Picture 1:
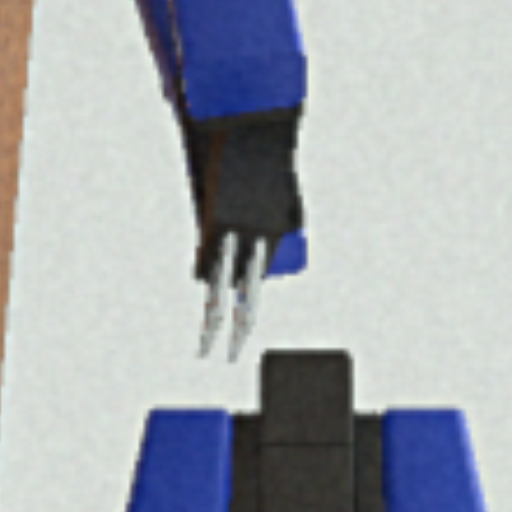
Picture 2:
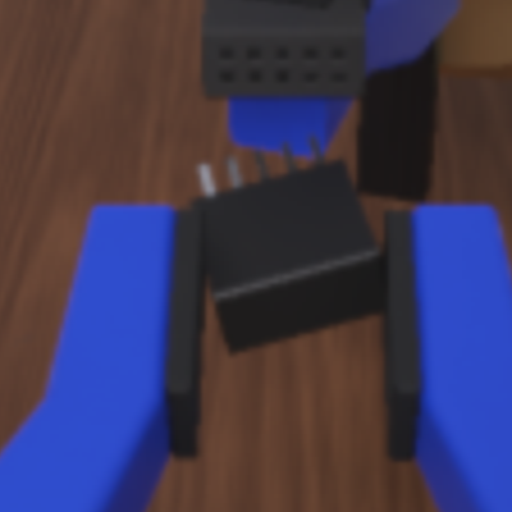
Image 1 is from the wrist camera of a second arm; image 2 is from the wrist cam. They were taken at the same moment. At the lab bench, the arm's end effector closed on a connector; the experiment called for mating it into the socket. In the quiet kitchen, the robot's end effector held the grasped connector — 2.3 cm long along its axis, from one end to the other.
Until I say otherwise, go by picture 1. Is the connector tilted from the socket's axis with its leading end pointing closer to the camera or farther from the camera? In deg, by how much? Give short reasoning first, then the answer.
Leading end at [226, 340]
20 mm back along its center line: [254, 129]
If it were straight, that would be at [230, 147]
The difference has a component of 22.6 px closer to the camera
At about 6.76 px/mm, that's 22.6 / 6.76 = 3.3 mm
Its rear end leans asin(3.3 / 20) = 9° that way, so its leading end points farther from the camera
Final answer: farther, 9 degrees

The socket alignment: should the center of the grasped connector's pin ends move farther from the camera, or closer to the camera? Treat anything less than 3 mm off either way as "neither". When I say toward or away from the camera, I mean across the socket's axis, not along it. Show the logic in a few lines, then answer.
Picture 1: leading end at [226, 340], socket at [306, 392]
Picture 2: leading end at [261, 165], socket at [283, 66]
Let g be the gap along the axis, d the offset away from picture 1's camera, and s the offset to the right in picture 1
s ≈ -6.8 mm
In picture 1 it looks 4.4 mm out along the axis: 0.88 g - 0.47 d - 0.01 s = 4.4
In picture 2 it looks -1.9 mm across the axis (right is positive): -1.0 d - 0.04 s = -1.9
Solving: g = 6.1 mm, d = 2.2 mm
Final answer: neither

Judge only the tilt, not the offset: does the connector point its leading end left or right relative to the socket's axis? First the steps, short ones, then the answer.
Leading end at [226, 340]
20 mm back along its center line: [254, 129]
If it were straight, that would be at [230, 147]
The difference has a component of 24.3 px right
At about 11.2 px/mm, that's 24.3 / 11.2 = 2.2 mm
Its rear end leans asin(2.2 / 20) = 6° that way, so its leading end points left
Final answer: left

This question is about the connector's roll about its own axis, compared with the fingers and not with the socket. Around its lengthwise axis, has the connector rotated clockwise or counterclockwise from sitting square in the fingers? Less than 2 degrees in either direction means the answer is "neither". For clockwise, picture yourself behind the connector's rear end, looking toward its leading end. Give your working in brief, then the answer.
Across its leading end, its midline runs from [206, 337] to [244, 344]
Square in the fingers, that would run from [206, 339] to [245, 342]
So it's rolled about 12° counterclockwise
Final answer: counterclockwise

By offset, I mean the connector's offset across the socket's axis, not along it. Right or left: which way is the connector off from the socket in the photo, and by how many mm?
Left, 6.8 mm

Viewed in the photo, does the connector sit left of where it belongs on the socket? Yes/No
Yes

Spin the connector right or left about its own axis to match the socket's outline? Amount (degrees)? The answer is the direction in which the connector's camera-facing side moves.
left, 12 degrees

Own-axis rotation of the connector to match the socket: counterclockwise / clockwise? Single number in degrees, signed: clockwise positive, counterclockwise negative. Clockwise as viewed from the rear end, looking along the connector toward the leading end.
12

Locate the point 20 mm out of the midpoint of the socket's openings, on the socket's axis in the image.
[306, 190]

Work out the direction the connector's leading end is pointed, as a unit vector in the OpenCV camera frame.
[-0.11, 0.96, -0.26]

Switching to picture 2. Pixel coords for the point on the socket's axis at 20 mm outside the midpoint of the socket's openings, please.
[281, 196]

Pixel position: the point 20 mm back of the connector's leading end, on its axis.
[297, 283]

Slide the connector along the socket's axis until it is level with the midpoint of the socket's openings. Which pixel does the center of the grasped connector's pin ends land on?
[262, 128]

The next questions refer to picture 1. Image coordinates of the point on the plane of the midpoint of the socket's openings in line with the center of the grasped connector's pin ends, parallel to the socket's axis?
[224, 403]
